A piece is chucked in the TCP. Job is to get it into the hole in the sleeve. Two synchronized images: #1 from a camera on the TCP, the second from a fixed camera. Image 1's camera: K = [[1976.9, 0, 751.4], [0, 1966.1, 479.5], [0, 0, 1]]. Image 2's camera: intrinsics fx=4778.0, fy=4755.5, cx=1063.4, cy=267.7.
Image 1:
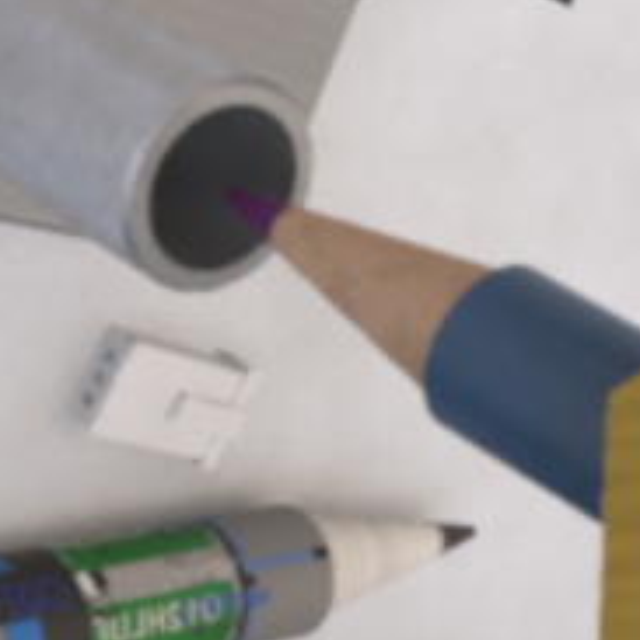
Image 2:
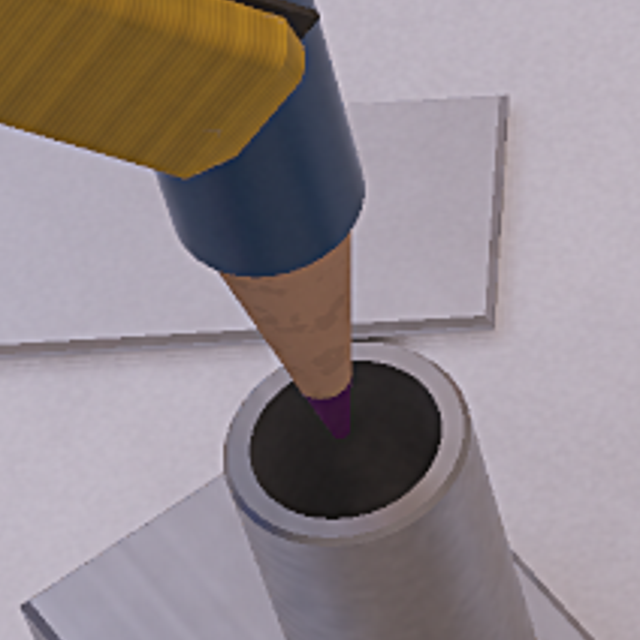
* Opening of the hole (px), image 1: (224, 189)
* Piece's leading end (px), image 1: (230, 194)
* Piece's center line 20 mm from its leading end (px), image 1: (442, 319)
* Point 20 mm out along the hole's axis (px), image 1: (427, 311)
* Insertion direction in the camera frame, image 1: [-0.75, -0.45, 0.49]
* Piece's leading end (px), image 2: (340, 431)
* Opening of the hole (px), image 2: (345, 439)
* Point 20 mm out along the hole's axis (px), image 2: (279, 242)
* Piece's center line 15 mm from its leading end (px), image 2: (296, 290)
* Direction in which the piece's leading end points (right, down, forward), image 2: [0.05, 0.58, 0.81]
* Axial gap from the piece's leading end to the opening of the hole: 0.8 mm
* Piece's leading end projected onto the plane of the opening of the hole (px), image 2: (343, 438)
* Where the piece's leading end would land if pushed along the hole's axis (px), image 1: (223, 190)
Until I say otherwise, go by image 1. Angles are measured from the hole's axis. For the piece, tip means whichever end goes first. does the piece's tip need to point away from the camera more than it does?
yes
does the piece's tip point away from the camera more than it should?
no
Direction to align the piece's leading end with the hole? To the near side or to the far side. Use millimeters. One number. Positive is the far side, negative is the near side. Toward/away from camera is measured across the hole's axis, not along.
0.1
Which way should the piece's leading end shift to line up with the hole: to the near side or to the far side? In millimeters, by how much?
0.1 mm to the far side
